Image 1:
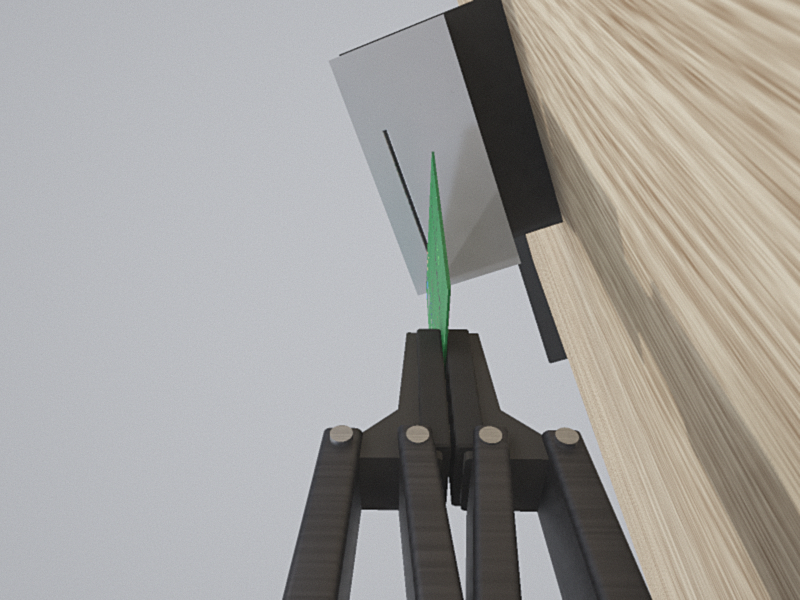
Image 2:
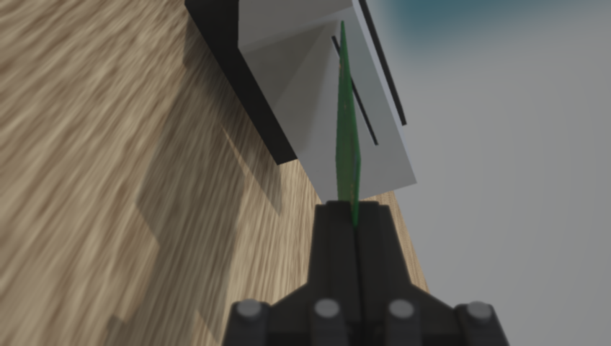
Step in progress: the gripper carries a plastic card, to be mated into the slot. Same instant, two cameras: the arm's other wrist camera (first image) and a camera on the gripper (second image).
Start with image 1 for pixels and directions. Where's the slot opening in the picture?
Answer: (410, 202)
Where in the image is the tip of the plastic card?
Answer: (429, 223)
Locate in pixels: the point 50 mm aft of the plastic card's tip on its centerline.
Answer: (436, 300)
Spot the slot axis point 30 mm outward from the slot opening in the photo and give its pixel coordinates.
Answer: (405, 223)
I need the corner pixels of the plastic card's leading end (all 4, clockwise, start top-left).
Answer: (431, 155), (434, 155), (428, 284), (426, 284)
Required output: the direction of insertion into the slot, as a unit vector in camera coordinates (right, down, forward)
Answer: [0.08, -0.38, 0.92]
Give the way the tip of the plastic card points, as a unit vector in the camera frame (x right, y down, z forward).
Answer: [0.01, -0.55, 0.83]
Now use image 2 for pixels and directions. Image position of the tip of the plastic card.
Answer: (339, 94)
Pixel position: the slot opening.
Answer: (356, 95)
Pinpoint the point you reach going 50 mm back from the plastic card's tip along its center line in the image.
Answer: (345, 172)
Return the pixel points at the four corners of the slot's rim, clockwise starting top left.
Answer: (331, 39), (335, 38), (377, 143), (374, 144)
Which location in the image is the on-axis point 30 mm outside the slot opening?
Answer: (367, 150)
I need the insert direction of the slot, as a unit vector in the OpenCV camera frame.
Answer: [-0.06, -0.70, 0.71]
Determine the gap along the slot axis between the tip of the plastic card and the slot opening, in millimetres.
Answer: 6.8 mm
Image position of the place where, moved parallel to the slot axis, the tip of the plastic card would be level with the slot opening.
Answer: (337, 82)
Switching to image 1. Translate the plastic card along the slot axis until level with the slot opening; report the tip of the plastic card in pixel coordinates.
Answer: (430, 218)
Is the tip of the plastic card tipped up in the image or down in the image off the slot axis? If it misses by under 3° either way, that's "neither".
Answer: Up
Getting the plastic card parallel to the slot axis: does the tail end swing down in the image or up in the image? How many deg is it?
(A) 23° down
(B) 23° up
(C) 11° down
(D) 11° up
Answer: D
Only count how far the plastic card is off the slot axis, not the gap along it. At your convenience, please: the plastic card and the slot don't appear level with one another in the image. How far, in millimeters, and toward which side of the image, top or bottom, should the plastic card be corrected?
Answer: Toward the top, 6.1 mm
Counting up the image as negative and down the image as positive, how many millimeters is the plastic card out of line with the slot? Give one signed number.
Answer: +6.1 mm
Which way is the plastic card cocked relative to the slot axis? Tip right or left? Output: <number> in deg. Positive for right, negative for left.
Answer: -4
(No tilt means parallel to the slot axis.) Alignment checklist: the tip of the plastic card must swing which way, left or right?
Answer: right
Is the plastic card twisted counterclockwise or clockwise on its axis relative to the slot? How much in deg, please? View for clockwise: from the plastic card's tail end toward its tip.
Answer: Clockwise, 21°
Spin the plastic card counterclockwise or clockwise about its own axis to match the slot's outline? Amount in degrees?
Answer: Counterclockwise, 21°
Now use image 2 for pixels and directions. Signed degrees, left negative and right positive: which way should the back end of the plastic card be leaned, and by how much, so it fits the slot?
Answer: +2°
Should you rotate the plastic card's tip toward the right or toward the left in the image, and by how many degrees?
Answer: Toward the left, 2°
